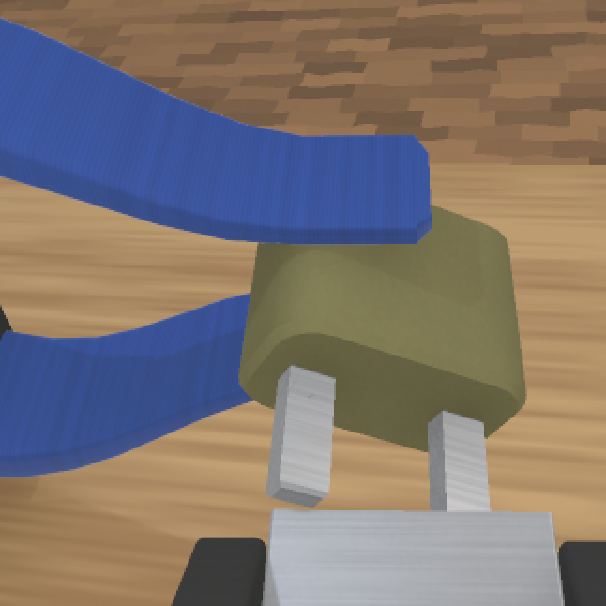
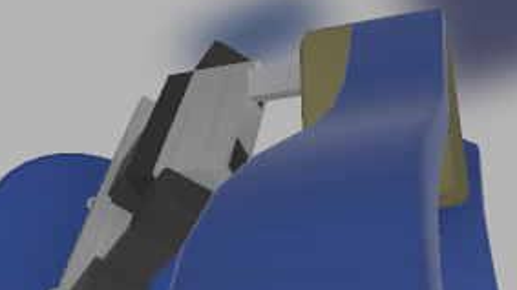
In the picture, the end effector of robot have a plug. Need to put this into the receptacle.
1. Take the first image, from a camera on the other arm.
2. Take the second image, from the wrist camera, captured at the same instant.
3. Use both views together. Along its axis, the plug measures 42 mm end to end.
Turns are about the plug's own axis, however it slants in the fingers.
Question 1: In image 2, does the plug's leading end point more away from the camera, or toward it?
Away
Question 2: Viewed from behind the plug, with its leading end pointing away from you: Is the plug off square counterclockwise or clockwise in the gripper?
Counterclockwise
